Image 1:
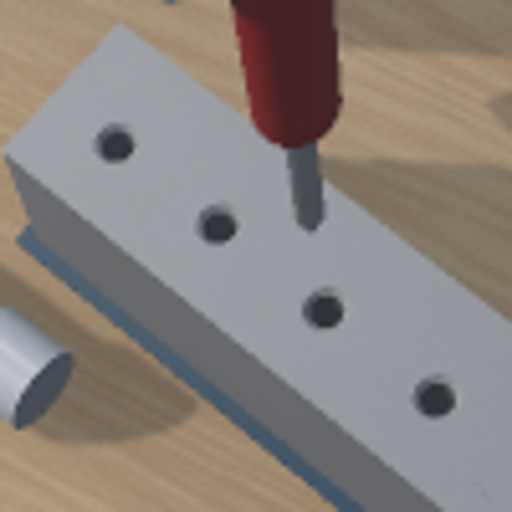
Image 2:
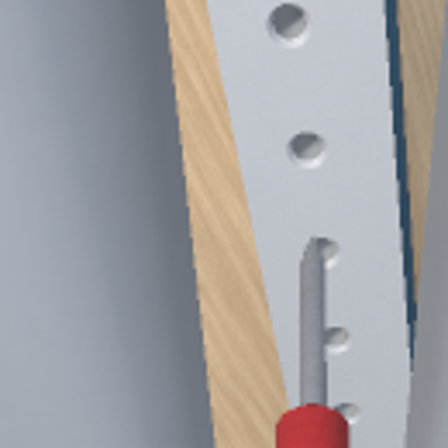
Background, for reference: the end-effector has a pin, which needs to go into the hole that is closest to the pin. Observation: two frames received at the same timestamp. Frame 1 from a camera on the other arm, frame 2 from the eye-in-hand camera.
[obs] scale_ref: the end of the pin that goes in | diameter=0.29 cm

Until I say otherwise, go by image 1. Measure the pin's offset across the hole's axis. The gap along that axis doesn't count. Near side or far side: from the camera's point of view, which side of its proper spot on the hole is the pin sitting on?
Far side
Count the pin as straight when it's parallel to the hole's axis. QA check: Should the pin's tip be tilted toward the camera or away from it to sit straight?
The tip should be tilted 3° toward the camera.
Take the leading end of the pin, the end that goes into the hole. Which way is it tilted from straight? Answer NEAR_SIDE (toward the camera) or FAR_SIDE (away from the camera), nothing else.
FAR_SIDE
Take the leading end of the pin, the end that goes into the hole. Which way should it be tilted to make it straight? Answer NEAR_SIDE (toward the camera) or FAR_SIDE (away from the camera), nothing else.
NEAR_SIDE
